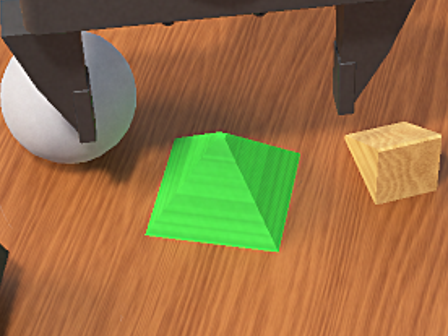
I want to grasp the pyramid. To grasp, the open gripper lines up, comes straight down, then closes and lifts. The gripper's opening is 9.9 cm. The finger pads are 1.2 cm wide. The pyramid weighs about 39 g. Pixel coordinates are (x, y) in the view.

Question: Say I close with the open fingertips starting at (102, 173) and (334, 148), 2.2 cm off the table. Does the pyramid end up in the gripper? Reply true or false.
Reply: false
